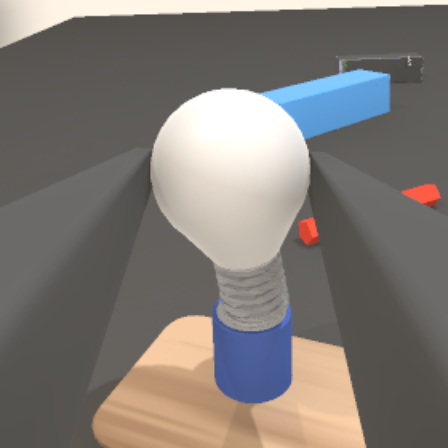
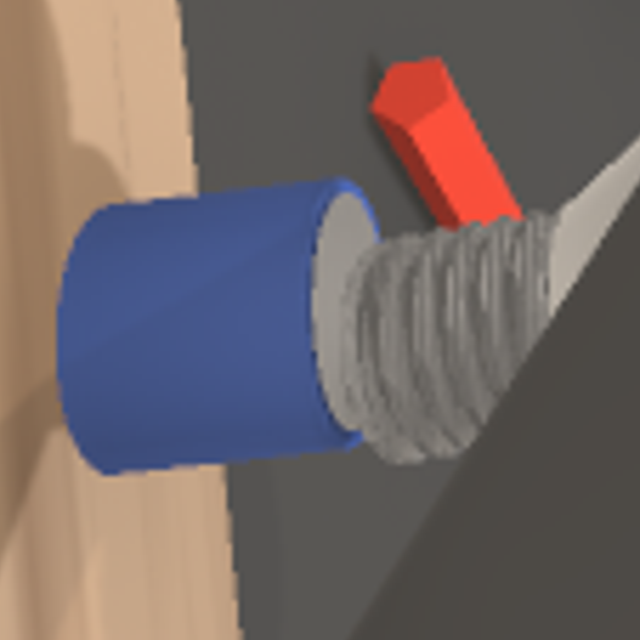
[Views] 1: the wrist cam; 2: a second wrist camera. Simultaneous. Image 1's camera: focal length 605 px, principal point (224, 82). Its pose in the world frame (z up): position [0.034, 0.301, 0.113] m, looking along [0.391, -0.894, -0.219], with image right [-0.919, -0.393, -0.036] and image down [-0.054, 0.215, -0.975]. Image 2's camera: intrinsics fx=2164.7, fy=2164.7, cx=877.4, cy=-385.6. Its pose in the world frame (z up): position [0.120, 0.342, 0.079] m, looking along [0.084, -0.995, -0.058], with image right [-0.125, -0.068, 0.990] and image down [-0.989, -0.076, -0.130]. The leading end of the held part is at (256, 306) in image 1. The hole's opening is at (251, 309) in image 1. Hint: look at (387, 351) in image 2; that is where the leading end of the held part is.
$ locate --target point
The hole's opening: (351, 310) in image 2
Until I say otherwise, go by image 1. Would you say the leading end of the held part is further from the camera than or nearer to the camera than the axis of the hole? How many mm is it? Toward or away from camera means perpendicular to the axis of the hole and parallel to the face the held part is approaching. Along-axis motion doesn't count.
Nearer, 4.3 mm

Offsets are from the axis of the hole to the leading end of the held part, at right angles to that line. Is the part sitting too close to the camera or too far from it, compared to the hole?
Too close

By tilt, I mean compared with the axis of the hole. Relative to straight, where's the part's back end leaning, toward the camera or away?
It's leaning toward the camera.

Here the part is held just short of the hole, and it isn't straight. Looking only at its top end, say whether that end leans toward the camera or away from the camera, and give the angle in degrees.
Toward the camera, 5.2°

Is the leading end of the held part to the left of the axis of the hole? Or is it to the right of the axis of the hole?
Right

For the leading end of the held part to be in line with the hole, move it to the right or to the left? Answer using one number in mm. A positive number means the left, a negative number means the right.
1.2

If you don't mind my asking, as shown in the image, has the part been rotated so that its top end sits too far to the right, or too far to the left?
Its top end sits 7.6° too far to the left.

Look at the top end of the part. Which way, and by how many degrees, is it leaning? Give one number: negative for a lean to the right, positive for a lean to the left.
+7.6°

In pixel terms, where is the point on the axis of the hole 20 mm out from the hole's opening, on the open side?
(249, 238)

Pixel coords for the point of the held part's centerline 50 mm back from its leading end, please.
(221, 121)

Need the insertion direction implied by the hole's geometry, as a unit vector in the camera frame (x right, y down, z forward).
[0.04, 0.98, 0.22]

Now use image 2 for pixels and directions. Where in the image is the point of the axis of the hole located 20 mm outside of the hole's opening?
(601, 281)

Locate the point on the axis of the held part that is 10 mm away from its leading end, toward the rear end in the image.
(507, 329)

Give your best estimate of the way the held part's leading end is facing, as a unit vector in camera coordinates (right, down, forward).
[-0.96, 0.23, 0.18]

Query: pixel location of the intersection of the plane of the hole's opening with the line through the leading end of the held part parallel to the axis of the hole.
(341, 356)

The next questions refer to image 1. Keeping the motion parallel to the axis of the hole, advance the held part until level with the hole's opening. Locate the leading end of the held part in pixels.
(256, 319)

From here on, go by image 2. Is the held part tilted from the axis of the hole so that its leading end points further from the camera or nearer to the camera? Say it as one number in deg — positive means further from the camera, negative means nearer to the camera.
8.5

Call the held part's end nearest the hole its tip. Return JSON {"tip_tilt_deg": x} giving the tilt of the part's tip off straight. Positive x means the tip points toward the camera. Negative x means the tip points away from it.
{"tip_tilt_deg": -8.5}
